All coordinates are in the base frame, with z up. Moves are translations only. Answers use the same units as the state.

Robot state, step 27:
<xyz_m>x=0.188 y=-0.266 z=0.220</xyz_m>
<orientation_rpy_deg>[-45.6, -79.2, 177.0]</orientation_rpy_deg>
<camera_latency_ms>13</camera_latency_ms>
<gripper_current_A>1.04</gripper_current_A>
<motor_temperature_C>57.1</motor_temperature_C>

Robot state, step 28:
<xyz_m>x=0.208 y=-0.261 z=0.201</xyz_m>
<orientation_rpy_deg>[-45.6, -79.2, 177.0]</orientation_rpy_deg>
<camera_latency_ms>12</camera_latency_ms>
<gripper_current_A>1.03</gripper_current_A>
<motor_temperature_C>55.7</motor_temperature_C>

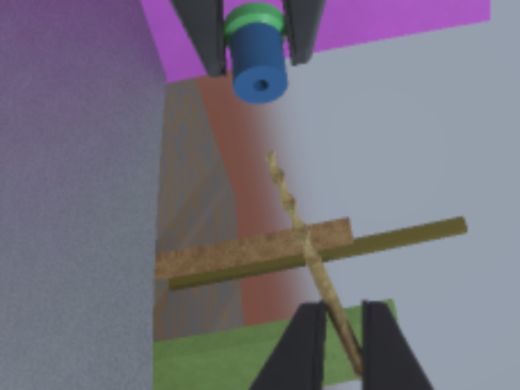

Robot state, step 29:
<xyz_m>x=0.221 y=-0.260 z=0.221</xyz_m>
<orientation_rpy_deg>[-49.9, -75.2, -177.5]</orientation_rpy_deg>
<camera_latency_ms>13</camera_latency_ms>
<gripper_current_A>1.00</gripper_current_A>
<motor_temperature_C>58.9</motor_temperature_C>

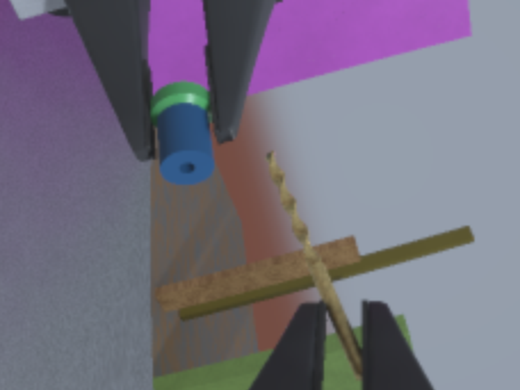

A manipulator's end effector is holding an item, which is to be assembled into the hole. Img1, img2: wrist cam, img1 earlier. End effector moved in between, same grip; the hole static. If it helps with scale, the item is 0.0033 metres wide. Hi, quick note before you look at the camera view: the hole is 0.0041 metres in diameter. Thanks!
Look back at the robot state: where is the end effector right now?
x=0.221 y=-0.260 z=0.221
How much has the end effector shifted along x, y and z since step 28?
x=0.013 y=0.001 z=0.020
